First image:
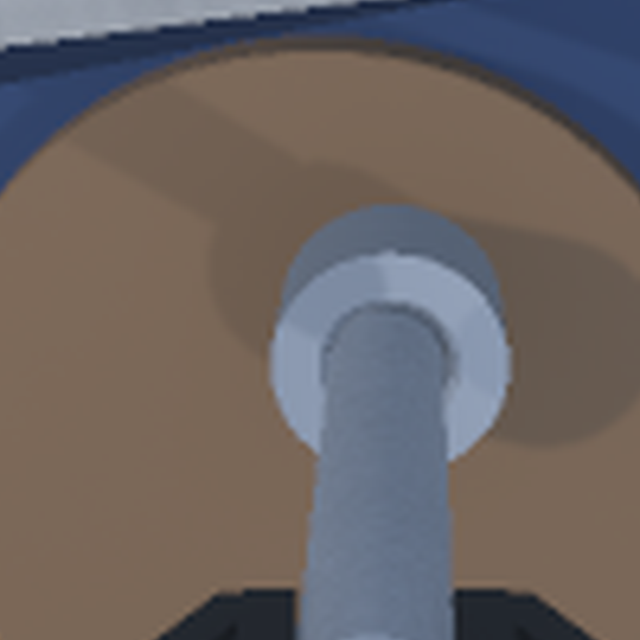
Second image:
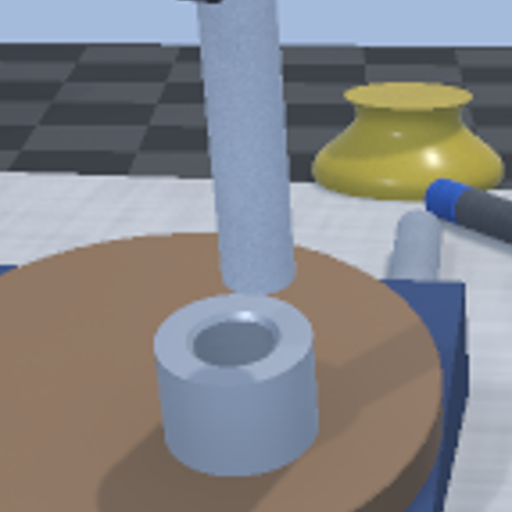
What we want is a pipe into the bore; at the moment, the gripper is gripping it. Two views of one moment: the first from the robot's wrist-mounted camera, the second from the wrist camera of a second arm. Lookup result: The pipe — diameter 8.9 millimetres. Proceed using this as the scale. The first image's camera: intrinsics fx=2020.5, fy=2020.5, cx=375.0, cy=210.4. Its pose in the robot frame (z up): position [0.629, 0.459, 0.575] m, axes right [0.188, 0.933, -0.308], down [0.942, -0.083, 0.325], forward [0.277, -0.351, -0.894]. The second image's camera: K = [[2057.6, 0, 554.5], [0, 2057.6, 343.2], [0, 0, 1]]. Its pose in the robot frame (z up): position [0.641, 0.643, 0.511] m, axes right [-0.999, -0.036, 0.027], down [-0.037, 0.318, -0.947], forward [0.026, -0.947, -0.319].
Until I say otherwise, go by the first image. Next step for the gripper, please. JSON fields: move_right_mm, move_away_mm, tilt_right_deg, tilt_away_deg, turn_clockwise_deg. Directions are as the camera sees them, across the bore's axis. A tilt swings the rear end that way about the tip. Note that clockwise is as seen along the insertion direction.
{"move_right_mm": 0.3, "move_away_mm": 4.0, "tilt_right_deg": 0, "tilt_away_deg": 0, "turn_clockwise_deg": 0}
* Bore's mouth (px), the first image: x=389, y=367
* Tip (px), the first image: x=386, y=365
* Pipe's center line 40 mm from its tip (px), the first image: x=377, y=608
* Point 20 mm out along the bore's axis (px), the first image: x=387, y=464
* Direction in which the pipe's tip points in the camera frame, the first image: [0.02, -0.28, 0.96]
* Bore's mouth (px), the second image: x=233, y=338
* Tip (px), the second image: x=258, y=274
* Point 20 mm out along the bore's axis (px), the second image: x=220, y=203
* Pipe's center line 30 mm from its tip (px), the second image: x=240, y=56
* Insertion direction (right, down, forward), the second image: [-0.01, 0.81, 0.59]
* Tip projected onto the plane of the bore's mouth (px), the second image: x=264, y=342
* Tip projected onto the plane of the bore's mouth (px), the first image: x=387, y=321
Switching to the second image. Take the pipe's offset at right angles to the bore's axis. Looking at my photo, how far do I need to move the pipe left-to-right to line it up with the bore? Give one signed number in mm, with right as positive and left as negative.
-3.8 mm
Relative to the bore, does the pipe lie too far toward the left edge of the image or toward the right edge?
It lies too far toward the right edge.
